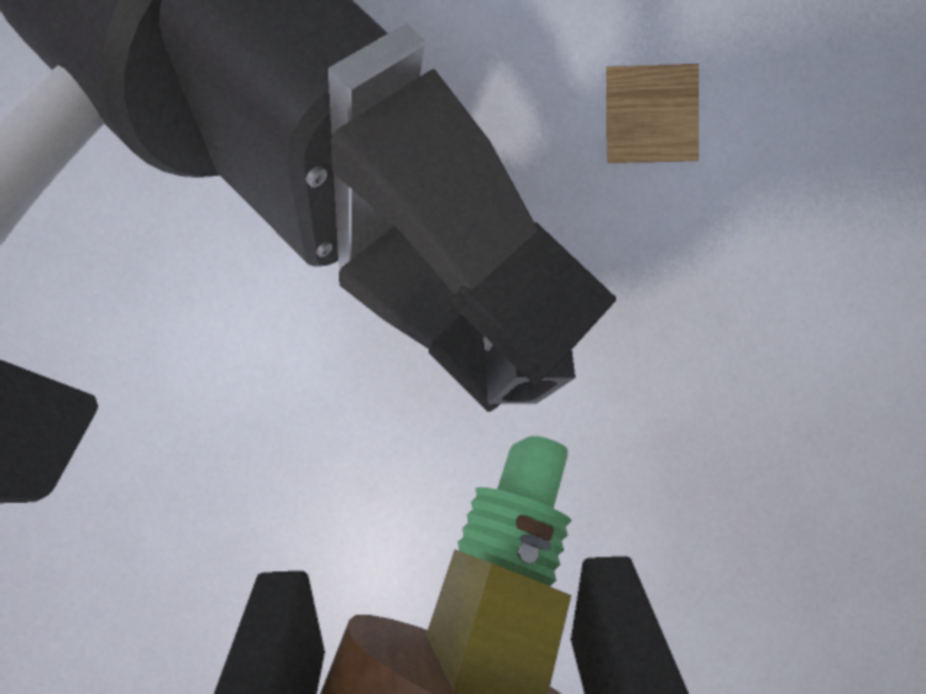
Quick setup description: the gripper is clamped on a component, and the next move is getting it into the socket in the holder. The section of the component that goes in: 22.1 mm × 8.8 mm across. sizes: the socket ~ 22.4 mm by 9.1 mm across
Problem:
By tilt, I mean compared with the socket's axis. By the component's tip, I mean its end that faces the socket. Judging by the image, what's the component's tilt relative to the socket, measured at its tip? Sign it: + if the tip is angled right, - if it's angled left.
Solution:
21°
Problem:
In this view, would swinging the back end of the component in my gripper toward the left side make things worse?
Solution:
Yes
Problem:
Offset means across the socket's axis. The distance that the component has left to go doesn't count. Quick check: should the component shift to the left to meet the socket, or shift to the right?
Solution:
It should shift to the left.
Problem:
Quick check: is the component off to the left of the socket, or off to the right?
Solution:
It's off to the right.
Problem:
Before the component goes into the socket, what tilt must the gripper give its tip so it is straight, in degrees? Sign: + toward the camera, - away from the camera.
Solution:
+8°
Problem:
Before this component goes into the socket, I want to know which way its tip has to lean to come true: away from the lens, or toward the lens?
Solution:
Toward the lens
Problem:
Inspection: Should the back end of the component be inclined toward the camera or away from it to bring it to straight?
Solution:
The back end should be inclined 8° away from the camera.
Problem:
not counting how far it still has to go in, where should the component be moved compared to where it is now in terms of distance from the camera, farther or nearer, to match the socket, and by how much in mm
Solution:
farther, 9 mm
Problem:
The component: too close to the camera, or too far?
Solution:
Too close
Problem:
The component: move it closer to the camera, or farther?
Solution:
Farther
